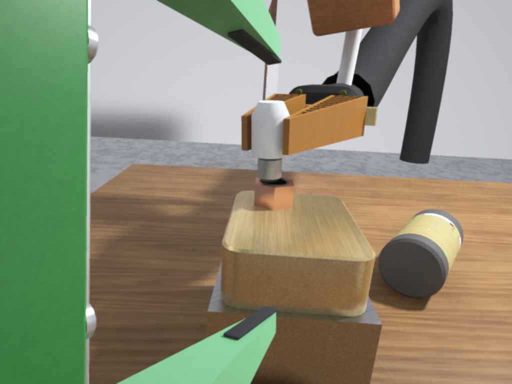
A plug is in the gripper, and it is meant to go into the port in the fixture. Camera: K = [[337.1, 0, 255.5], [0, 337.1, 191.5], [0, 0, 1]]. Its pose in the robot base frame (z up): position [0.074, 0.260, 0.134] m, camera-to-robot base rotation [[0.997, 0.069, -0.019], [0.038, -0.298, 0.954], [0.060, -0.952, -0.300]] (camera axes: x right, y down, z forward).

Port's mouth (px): [274, 181]
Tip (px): [269, 179]
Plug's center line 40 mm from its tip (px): [270, 104]
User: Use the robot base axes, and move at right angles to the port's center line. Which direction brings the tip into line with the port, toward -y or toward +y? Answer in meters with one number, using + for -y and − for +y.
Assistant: -0.0018
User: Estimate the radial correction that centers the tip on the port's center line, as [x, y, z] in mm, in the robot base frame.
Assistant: [3.0, 1.8, 0.0]
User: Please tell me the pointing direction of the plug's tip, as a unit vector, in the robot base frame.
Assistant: [0.05, 0.04, -1.00]
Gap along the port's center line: 0.0014 m
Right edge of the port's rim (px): [286, 182]
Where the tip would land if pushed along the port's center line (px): [269, 182]
